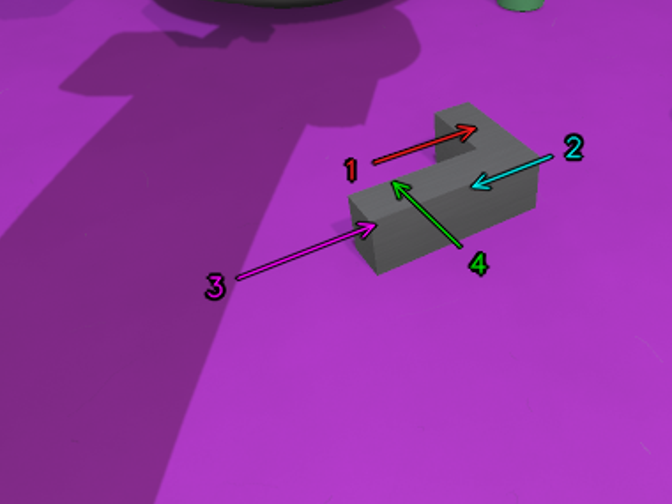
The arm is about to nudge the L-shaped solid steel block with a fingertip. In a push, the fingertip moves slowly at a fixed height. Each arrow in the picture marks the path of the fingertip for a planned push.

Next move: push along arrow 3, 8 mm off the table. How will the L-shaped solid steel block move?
It slides along with almost no turn.
